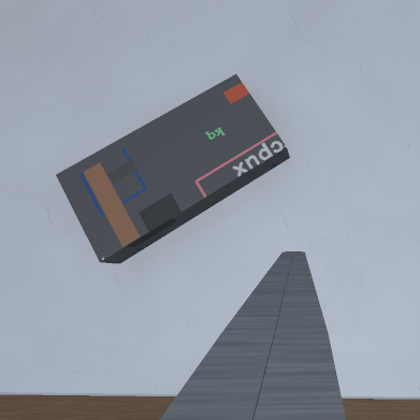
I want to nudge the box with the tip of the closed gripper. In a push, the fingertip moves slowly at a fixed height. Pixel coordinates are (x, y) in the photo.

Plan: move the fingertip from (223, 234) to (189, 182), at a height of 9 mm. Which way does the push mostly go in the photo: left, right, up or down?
up

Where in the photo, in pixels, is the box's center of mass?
(179, 165)

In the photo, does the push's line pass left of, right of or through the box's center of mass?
Through it

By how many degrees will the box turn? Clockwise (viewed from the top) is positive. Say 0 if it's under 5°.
0
